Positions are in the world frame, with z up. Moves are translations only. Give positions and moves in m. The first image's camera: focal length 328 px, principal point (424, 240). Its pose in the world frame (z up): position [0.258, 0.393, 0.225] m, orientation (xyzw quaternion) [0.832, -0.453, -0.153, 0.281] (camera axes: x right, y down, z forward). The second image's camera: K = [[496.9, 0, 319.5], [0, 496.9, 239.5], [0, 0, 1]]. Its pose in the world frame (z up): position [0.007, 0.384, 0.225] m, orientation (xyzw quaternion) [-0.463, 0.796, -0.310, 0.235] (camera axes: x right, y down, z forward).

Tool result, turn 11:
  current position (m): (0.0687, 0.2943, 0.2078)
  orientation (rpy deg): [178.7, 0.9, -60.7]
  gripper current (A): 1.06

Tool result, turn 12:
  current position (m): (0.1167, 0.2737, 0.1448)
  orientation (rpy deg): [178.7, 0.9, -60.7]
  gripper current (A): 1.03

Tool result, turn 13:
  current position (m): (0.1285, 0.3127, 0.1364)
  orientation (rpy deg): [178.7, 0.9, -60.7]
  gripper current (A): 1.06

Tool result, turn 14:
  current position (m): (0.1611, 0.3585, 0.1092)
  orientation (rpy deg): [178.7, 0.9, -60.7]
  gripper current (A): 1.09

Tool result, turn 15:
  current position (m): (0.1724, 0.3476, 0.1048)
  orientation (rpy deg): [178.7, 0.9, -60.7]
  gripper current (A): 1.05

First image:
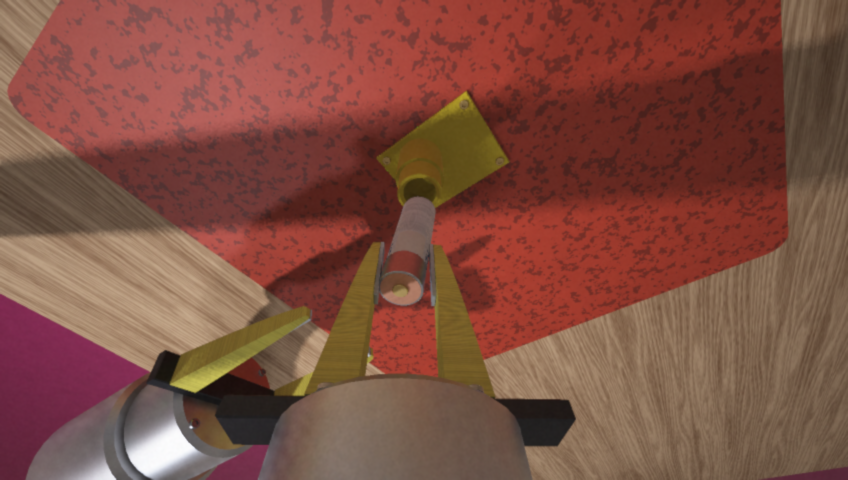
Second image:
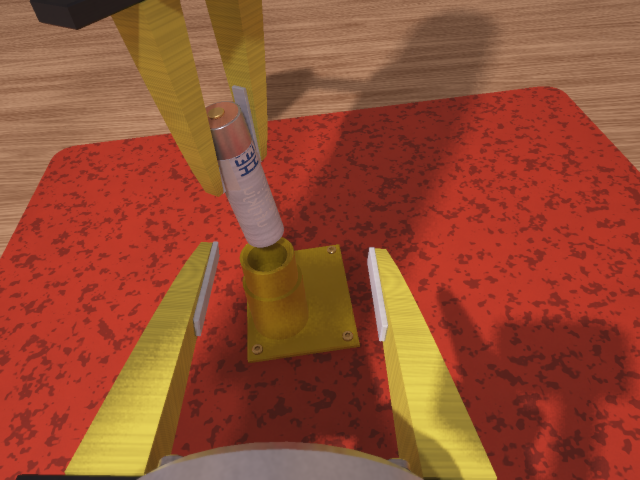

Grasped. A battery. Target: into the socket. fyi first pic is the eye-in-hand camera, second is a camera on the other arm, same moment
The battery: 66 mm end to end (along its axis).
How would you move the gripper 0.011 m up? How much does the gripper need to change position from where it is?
(0.0000, 0.0000, 0.0110)

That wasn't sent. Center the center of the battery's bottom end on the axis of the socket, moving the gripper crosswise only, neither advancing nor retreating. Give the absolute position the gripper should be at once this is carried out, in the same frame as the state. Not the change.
(0.1743, 0.3486, 0.1048)

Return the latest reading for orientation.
[178.7, 0.9, -60.7]

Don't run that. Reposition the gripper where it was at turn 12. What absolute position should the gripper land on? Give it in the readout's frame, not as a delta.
(0.1167, 0.2737, 0.1448)
